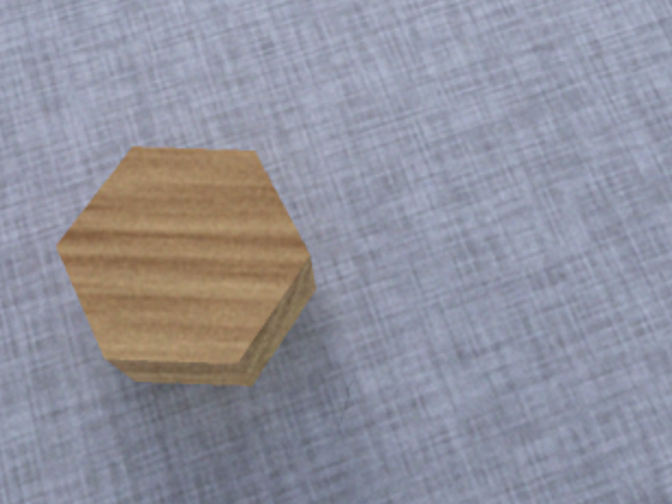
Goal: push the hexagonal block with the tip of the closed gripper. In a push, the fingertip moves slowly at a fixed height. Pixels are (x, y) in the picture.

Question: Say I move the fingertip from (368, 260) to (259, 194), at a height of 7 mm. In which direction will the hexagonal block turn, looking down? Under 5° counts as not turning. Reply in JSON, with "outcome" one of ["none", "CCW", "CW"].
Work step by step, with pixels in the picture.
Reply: In the picture, it goes mostly left.
The center of mass is at (193, 268). Projected to the push's height, it's at (197, 275).
The push's line passes above the center of mass.
Pushing left, above the center of mass, turns it counterclockwise.
Answer: {"outcome": "CCW"}
